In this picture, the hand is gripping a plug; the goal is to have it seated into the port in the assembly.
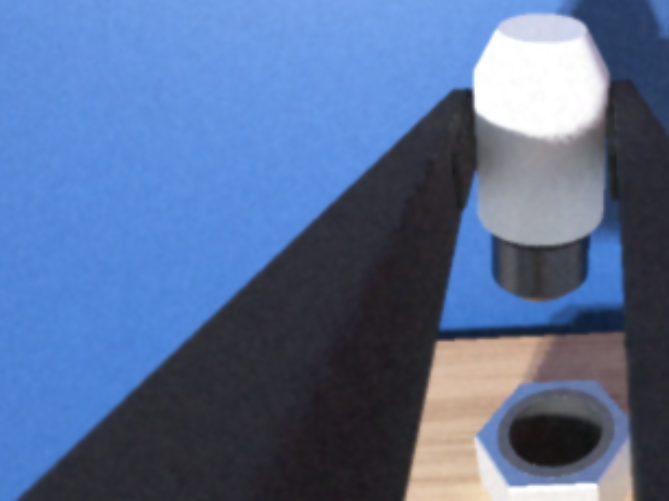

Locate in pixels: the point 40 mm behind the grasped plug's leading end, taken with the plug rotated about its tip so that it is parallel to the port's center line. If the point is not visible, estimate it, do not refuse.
(517, 63)
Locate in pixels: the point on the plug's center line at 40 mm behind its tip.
(542, 62)
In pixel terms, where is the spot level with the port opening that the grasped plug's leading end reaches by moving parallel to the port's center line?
(554, 416)
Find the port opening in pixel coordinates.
(555, 430)
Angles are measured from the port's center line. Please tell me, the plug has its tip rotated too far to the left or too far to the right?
Too far to the left.
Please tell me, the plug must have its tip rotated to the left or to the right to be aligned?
To the right.
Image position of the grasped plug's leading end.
(540, 281)
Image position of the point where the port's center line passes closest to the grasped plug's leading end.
(541, 293)
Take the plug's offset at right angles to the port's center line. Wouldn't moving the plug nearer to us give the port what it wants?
Yes
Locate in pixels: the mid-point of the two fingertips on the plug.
(544, 107)
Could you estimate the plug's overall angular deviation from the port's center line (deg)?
5°
